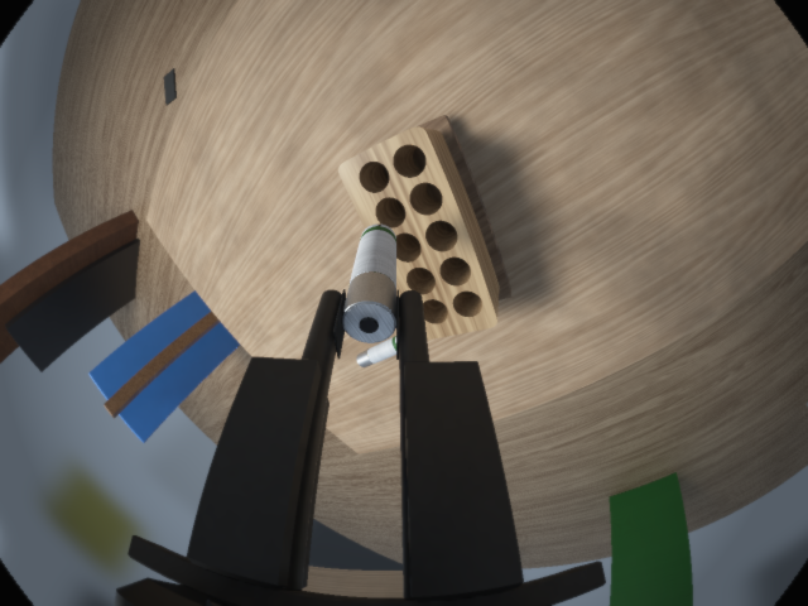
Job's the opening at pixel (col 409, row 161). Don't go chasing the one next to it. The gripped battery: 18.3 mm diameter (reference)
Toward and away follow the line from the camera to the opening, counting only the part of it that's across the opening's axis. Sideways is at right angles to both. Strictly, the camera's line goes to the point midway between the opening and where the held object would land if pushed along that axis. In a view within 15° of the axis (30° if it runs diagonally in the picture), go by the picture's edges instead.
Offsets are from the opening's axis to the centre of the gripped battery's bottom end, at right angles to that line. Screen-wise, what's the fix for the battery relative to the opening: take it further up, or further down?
Take it further up on the screen.
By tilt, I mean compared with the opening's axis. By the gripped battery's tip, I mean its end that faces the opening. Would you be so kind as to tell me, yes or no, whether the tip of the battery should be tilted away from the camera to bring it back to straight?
No
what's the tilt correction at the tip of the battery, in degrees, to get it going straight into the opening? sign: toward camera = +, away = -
+13°
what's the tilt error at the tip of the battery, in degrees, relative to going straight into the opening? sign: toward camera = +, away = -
-13°
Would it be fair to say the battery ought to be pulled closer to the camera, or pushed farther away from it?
pulled
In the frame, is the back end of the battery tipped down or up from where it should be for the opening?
down
